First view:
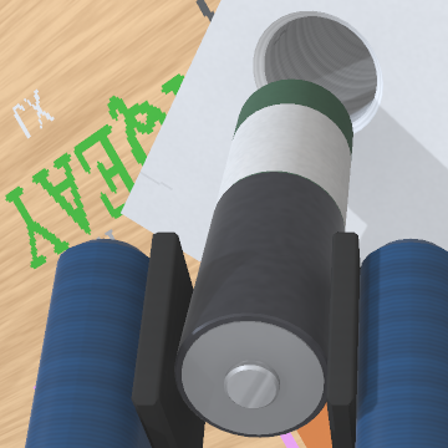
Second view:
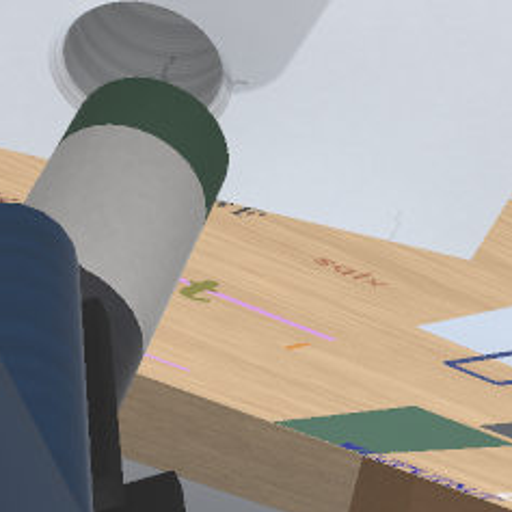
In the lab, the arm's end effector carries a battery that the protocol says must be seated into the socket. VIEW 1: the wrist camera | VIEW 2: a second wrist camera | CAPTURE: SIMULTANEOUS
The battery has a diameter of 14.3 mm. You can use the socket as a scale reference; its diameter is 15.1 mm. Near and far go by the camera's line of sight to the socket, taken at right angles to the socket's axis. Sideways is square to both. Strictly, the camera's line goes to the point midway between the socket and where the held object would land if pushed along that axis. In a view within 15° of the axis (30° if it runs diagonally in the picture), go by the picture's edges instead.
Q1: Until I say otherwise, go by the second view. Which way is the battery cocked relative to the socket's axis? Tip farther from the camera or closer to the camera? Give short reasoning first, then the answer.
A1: If it were straight, the battery would be seen about 51° from end-on
It's seen about 40° from end-on
Its rear end leans 51 - 40 = 11° closer to the camera, so its tip points farther from the camera
So: Farther

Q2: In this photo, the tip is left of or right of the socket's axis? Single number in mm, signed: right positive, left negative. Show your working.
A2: Tip at x=150, y=147, socket at x=139, y=74
Gap along the axis ≈ 8.9 mm
Pushed straight in, it lands at x=173, y=70
Its miss has a component of 32.0 px right
Scale that way ≈ 10.92 px/mm
Offset = 32.0 / 10.92 = 2.9 mm
So: 2.9

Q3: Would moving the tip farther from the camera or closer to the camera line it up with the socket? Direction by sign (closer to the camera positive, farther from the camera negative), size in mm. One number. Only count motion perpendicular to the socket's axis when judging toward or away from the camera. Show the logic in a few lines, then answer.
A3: The second view: tip at x=150, y=147, socket at x=139, y=74
The first view: tip at x=295, y=132, socket at x=317, y=77
Let g be the gap along the axis, d the offset away from the second view's camera, and s the offset to the right in the second view
s ≈ 2.9 mm
In the second view it looks 5.4 mm out along the axis: 0.75 g + 0.67 d - 0.01 s = 5.4
In the first view it looks 1.9 mm across the axis (right is positive): -1.0 d + 0.04 s = 1.9
Solving: g = 8.8 mm, d = -1.8 mm
So: -1.8

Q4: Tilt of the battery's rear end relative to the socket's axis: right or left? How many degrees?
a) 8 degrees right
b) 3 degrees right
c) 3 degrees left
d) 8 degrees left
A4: d
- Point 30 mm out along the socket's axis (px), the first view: x=233, y=187
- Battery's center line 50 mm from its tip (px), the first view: x=252, y=380
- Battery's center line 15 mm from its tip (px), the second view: x=93, y=256
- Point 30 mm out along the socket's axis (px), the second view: x=54, y=348
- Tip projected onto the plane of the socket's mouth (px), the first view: x=317, y=102
